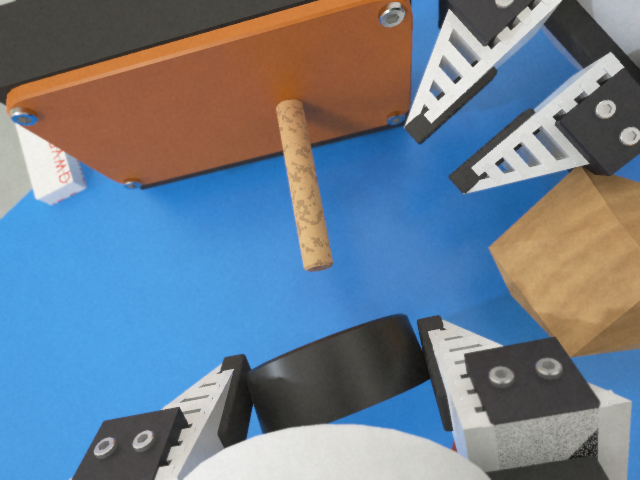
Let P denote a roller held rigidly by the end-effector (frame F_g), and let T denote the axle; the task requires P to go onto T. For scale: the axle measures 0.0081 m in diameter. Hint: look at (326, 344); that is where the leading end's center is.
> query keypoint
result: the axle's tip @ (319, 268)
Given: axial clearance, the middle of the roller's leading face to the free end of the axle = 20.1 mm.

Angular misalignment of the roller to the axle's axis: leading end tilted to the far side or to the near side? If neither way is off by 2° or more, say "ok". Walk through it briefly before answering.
If it were straight, the roller would be seen about 87° from end-on
It's seen about 86° from end-on
Its back end leans 87 - 86 = 1° to the near side, so its leading end points to the far side
Answer: ok
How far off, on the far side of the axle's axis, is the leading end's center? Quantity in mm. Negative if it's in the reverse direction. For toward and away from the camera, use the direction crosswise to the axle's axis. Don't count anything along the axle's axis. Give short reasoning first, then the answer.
Leading end at (326, 344), axle at (319, 268)
Gap along the axis ≈ 20.1 mm
Pushed straight on, it lands at (313, 270)
Its miss has a component of 1.0 px to the far side
Scale that way ≈ 0.75 px/mm
Offset = 1.0 / 0.75 = 1.3 mm
Answer: +1.3
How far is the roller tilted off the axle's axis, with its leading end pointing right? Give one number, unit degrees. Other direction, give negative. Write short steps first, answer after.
Leading end at (326, 344)
10 mm back along its center line: (340, 381)
If it were straight, that would be at (333, 383)
The difference has a component of 6.8 px right
At about 3.89 px/mm, that's 6.8 / 3.89 = 1.7 mm
Its back end leans asin(1.7 / 10) = 10° that way, so its leading end points left
Answer: -10
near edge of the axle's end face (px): (318, 265)
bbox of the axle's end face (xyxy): [307, 265, 331, 271]
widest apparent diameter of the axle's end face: 24 px
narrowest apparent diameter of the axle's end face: 5 px
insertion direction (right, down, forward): [-0.18, -0.95, 0.25]
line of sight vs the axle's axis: 78°
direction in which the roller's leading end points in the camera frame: [-0.35, -0.90, 0.27]
